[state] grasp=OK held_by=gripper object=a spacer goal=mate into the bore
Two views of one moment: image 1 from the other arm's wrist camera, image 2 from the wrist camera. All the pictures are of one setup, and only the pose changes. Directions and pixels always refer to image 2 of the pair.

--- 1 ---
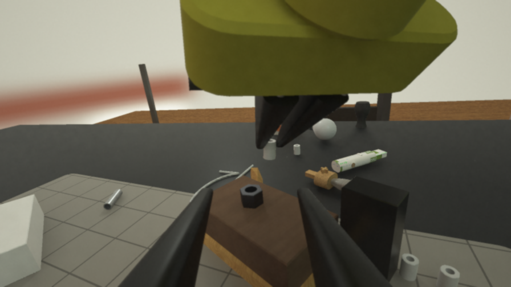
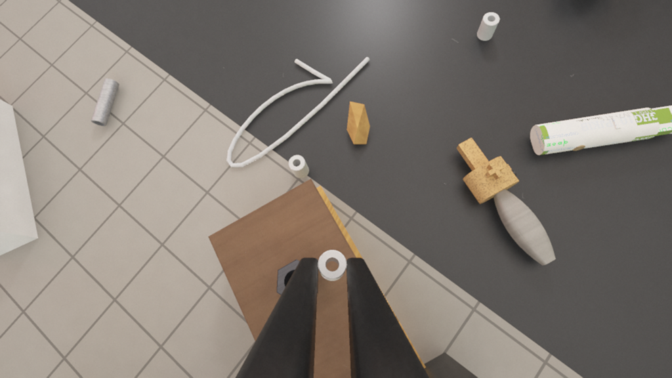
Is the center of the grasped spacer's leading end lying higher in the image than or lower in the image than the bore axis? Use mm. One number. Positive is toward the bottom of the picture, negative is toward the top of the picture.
-4.0
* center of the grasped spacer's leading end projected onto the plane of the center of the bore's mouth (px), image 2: [337, 271]

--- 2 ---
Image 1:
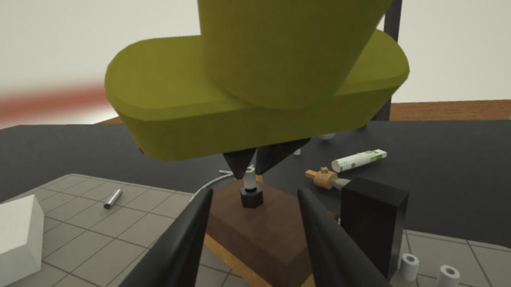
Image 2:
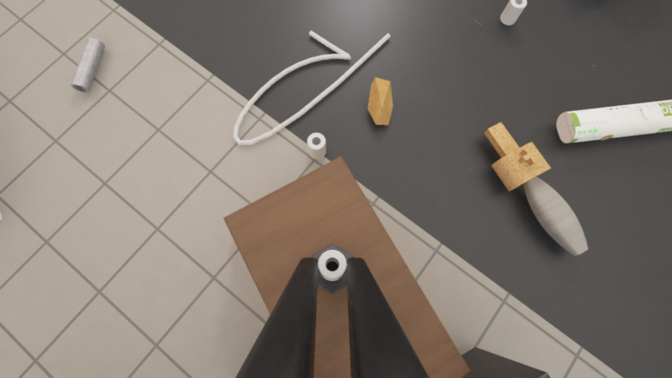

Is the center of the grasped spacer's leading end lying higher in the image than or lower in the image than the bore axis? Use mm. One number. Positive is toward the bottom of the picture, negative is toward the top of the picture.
0.0
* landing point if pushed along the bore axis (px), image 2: [332, 268]

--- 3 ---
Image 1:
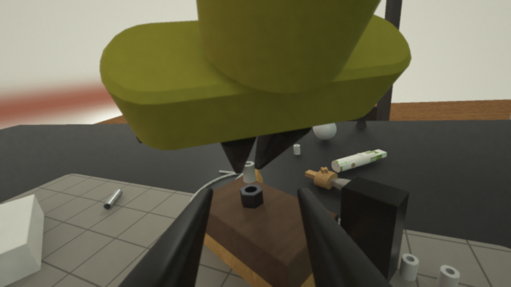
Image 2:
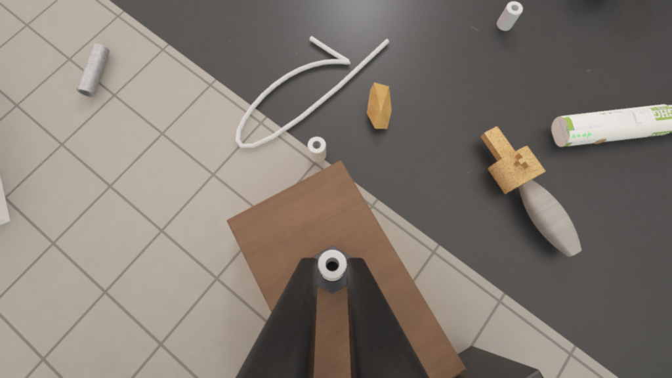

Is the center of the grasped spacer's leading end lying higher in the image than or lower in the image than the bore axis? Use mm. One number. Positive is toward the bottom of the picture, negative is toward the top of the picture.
0.0
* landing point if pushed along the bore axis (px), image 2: [332, 269]

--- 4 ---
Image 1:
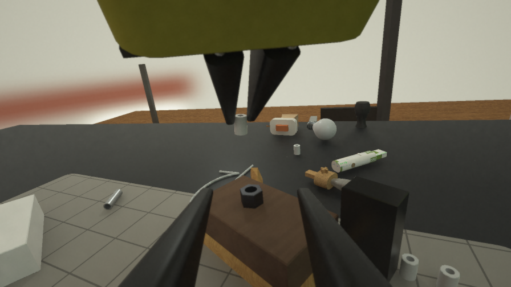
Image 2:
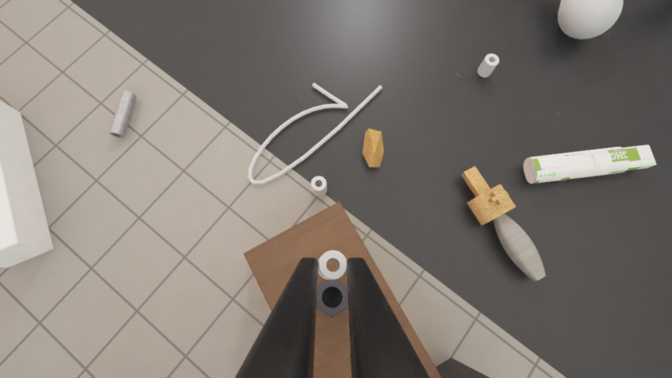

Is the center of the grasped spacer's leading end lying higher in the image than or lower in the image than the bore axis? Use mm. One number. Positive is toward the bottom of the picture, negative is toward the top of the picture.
-11.2
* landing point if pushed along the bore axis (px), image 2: [330, 273]

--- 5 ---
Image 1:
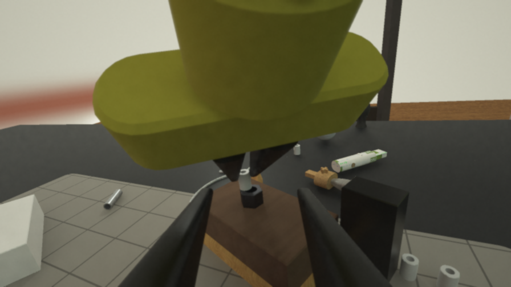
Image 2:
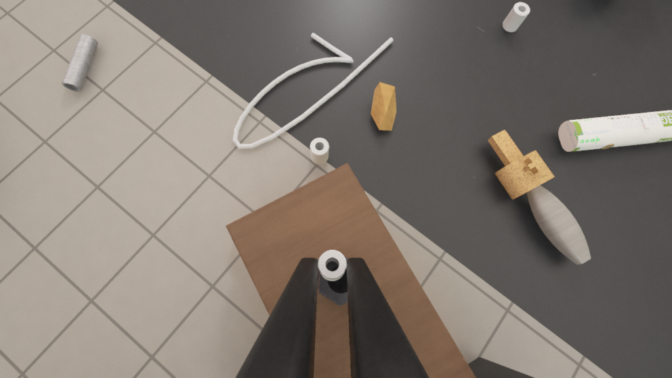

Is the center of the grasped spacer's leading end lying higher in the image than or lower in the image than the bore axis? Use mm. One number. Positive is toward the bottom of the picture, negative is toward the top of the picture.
-4.3
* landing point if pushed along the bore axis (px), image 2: [332, 267]

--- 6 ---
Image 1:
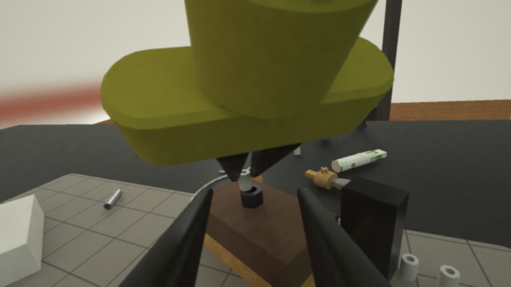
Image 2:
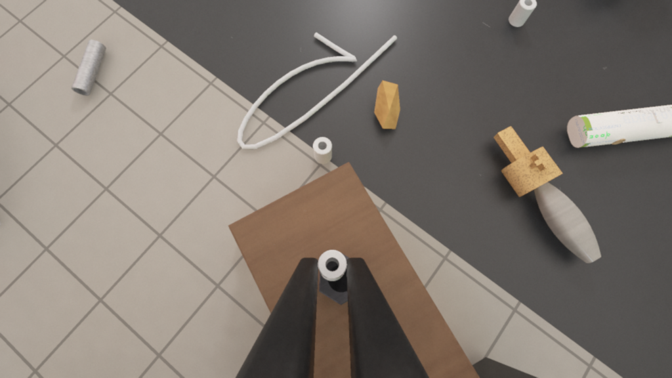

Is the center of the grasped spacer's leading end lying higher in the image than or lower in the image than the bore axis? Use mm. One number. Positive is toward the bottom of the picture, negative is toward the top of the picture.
-4.0
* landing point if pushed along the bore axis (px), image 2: [332, 267]
